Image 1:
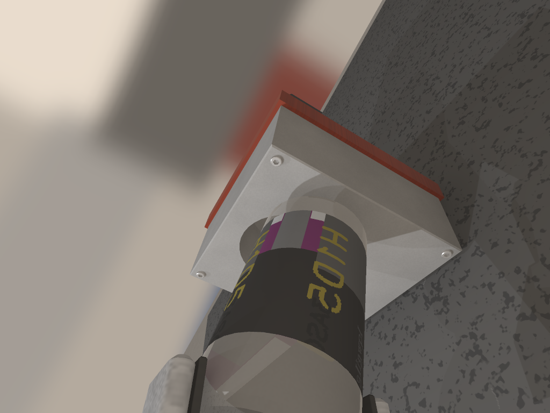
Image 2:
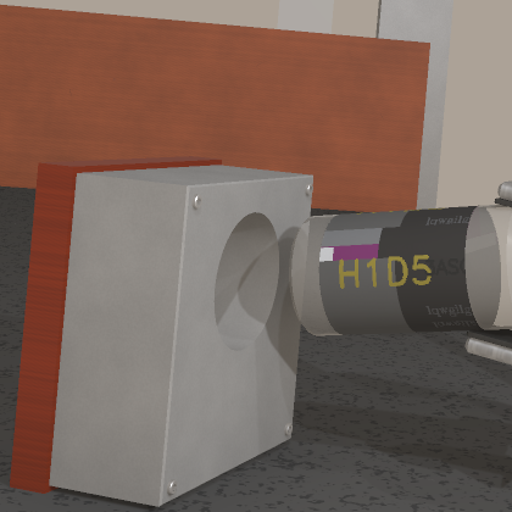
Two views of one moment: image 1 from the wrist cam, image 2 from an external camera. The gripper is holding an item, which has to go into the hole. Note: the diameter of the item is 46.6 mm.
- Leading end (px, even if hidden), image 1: [314, 237]
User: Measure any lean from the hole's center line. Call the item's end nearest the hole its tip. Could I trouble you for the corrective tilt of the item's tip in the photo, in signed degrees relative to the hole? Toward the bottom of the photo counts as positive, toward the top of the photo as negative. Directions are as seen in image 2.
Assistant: -9°
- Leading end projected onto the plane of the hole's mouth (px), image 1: [314, 218]
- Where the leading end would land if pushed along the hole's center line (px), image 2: [281, 271]
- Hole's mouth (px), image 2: [248, 281]
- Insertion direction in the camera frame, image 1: [0.11, -0.61, 0.78]
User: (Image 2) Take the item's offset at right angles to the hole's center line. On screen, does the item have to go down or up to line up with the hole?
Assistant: Down
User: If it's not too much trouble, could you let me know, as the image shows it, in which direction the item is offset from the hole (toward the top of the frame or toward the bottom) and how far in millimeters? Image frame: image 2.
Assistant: Toward the top of the frame, 5.2 mm
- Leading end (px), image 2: [312, 275]
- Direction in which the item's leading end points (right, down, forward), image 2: [-0.96, 0.09, 0.28]
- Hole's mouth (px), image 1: [286, 252]
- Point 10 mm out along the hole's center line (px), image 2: [272, 284]
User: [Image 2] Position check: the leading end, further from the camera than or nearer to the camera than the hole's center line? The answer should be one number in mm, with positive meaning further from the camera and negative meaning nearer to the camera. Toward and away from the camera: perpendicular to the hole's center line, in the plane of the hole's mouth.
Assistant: 27.4
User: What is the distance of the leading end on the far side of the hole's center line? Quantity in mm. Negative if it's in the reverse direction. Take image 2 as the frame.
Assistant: 27.4
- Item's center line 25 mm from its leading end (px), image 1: [305, 275]
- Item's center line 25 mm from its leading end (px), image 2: [371, 272]
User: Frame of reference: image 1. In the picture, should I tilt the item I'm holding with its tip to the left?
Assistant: Yes
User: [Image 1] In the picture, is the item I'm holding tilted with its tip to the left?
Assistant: No
